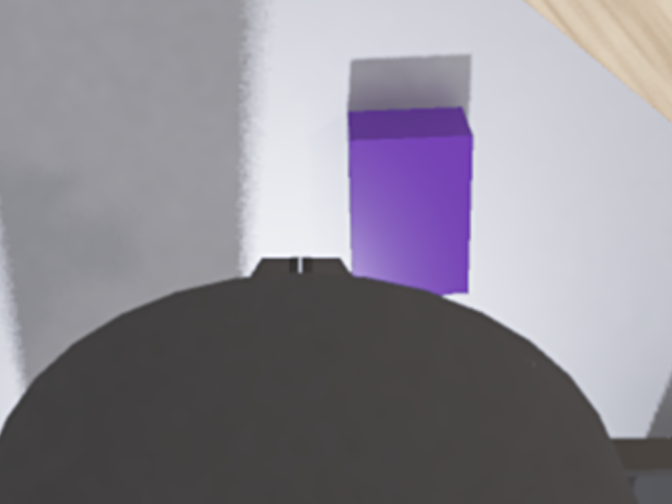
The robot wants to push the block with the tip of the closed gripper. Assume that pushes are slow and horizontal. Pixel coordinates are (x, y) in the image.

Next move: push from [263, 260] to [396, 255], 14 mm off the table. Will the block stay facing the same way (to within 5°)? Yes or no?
No
